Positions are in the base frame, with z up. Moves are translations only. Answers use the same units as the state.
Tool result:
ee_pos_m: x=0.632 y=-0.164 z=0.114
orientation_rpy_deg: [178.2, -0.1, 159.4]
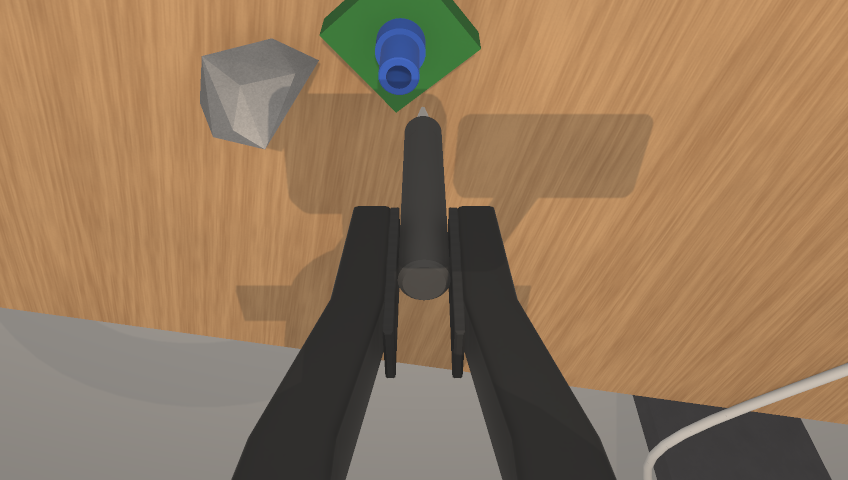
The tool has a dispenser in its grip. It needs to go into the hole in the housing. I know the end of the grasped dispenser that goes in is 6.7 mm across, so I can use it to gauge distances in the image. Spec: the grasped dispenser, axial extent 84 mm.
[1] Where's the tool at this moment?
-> x=0.632 y=-0.164 z=0.114

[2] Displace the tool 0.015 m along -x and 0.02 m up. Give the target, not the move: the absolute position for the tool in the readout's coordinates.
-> x=0.617 y=-0.164 z=0.134
